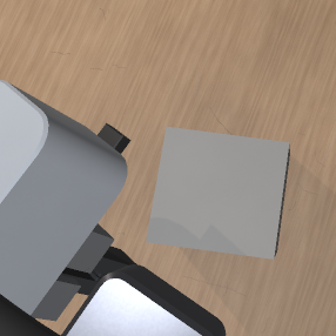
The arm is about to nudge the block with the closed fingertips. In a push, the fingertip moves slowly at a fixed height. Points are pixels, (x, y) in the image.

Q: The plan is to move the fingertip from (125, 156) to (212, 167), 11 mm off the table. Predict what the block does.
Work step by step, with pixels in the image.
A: In the image, it goes mostly right.
The center of mass is at (225, 193). Projected to the push's height, it's at (229, 194).
The push's line passes above the center of mass.
Pushing right, above the center of mass, turns it clockwise.
Answer: It slides, and turns clockwise by about 25° (seen from above).
